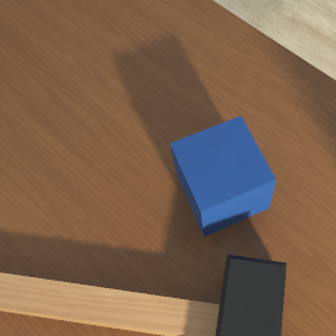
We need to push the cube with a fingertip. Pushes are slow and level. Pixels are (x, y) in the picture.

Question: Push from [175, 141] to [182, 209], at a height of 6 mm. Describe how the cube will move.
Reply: It slides, and turns counterclockwise by about 60° (seen from above).
